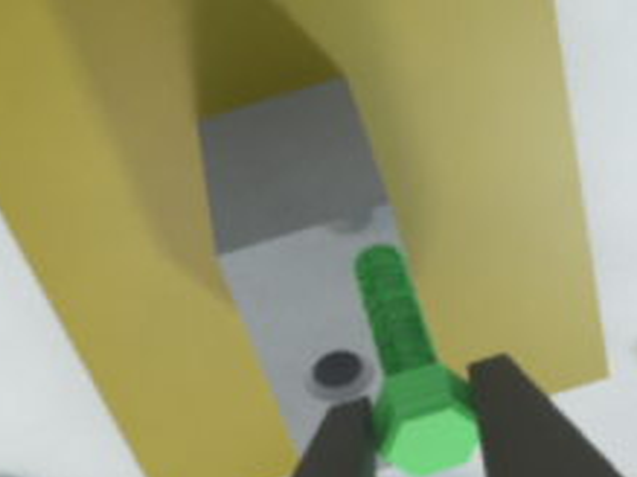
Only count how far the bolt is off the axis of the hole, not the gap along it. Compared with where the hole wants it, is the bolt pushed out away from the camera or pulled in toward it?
Pulled in
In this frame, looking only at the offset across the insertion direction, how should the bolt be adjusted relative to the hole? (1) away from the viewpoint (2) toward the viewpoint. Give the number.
1
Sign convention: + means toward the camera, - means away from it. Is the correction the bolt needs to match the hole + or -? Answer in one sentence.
The correction is -.
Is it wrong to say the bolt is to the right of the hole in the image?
No
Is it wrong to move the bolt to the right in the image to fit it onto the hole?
Yes
